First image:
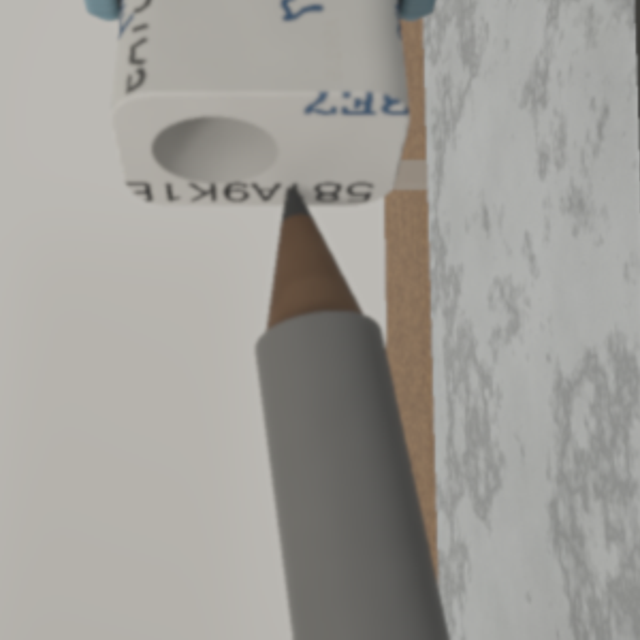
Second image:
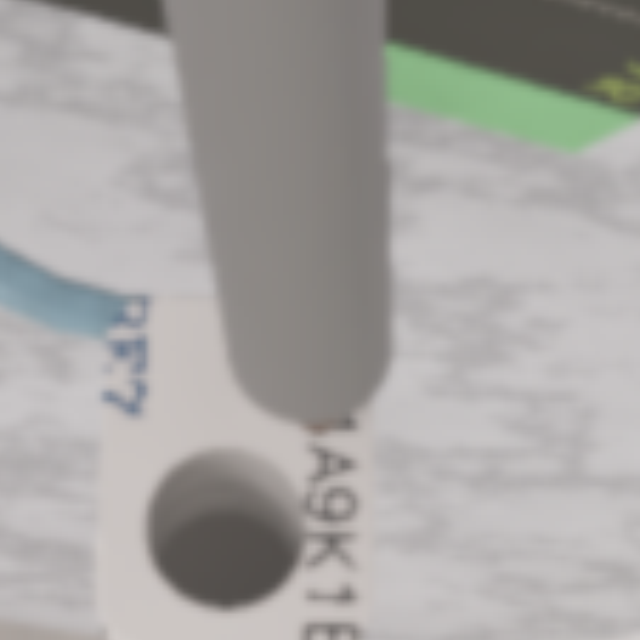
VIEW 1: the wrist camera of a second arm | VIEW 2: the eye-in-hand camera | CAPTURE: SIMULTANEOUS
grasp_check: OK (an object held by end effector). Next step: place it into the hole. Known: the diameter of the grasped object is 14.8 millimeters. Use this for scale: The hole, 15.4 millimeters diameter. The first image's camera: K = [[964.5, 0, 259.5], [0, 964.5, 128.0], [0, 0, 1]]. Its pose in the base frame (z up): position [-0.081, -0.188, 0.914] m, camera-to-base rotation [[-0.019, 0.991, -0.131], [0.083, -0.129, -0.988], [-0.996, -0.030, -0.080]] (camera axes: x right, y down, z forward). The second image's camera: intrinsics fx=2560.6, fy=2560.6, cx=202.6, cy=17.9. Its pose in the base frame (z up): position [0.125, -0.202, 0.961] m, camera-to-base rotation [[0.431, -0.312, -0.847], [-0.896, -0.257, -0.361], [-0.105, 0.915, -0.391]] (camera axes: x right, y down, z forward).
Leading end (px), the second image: (318, 429)
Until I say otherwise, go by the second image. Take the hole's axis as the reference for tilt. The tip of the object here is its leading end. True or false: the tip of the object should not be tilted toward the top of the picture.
False
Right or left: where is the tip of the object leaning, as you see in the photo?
right
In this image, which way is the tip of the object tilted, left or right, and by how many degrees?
Right, 4 degrees
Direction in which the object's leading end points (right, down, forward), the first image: [-0.13, -0.79, 0.61]
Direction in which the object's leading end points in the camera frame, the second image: [0.08, 0.49, 0.87]
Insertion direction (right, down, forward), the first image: [0.00, -0.84, 0.55]
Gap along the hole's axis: 0.3 mm
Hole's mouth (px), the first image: (214, 151)
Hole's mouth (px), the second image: (225, 528)
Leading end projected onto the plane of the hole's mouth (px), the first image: (291, 187)
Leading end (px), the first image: (291, 189)
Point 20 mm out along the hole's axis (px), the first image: (210, 306)
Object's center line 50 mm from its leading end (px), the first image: (366, 614)
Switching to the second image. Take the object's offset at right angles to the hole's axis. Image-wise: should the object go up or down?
Down
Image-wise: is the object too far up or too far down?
Too far up
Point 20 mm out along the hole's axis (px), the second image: (226, 484)
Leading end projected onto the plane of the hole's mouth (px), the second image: (318, 430)
